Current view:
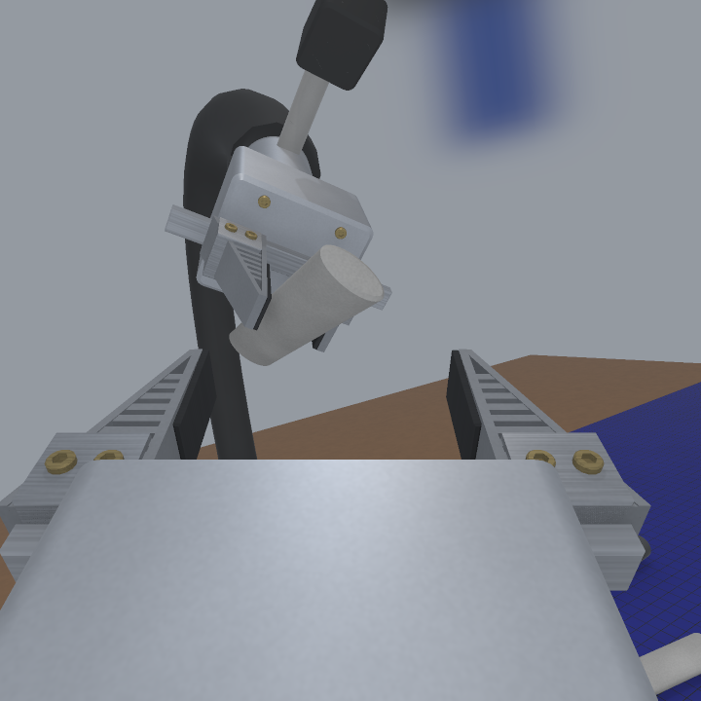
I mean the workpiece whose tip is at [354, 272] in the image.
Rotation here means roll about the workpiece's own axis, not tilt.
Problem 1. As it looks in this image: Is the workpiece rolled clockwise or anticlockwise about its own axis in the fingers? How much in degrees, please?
clockwise, 20°

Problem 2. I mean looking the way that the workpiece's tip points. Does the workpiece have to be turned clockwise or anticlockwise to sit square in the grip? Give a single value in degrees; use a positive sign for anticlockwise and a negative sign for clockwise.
-20

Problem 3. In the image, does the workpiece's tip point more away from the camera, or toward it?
toward

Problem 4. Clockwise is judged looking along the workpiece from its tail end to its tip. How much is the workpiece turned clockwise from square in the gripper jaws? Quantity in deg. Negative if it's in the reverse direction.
-20

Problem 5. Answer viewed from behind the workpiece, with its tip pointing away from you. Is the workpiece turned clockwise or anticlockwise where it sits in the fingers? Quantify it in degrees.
anticlockwise, 20°
